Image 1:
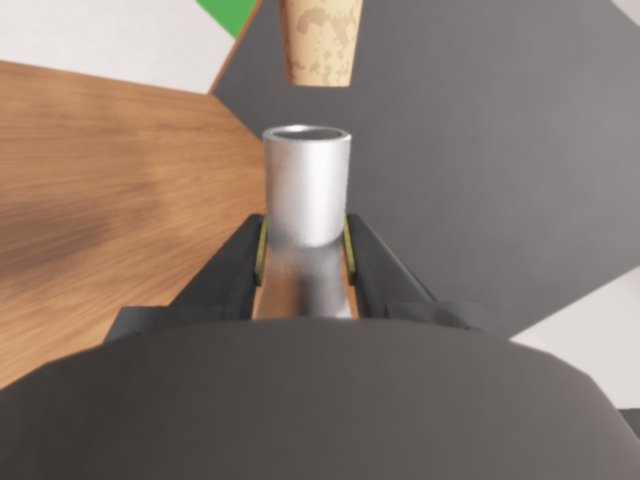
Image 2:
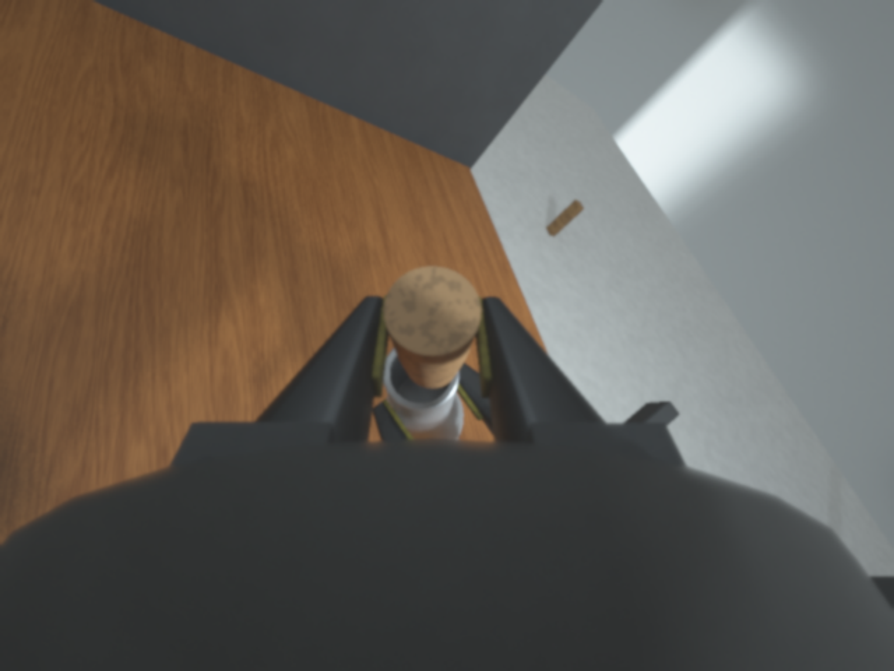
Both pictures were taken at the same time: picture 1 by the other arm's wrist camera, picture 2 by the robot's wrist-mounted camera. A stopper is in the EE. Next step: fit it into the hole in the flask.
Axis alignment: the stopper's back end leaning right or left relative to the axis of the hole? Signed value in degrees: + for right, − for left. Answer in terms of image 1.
-0.4
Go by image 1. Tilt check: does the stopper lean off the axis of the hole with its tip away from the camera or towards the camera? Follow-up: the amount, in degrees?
0.3° towards
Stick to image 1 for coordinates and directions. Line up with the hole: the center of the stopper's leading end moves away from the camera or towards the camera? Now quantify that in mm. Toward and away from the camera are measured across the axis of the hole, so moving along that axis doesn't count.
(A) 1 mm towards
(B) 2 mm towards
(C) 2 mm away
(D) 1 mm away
C
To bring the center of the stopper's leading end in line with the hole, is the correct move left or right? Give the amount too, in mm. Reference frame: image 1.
2 mm left
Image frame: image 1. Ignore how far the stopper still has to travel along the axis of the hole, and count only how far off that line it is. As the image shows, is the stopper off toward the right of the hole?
Yes
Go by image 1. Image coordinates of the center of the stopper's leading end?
[317, 84]
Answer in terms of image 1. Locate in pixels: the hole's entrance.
[306, 132]
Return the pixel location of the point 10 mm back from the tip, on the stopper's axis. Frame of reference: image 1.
[319, 27]
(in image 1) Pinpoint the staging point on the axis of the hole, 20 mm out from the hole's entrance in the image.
[308, 29]
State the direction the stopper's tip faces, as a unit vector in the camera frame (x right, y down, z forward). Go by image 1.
[-0.03, 0.88, 0.48]
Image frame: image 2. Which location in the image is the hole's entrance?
[420, 372]
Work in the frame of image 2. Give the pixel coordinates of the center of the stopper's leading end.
[432, 362]
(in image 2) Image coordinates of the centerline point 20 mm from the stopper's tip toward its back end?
[432, 332]
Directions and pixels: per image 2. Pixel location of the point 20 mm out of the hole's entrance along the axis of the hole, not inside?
[419, 347]
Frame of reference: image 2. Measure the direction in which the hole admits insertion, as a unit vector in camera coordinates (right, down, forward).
[-0.03, 0.35, 0.94]
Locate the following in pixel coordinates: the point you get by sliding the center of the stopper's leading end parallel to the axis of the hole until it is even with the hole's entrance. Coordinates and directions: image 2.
[431, 373]
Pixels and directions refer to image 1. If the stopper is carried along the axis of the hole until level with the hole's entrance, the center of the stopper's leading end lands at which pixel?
[316, 134]
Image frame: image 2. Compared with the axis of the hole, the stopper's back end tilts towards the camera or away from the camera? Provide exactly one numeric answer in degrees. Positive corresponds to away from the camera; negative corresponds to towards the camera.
0.0
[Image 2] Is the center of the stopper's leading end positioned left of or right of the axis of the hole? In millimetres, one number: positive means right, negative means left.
3
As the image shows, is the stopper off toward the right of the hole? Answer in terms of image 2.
Yes
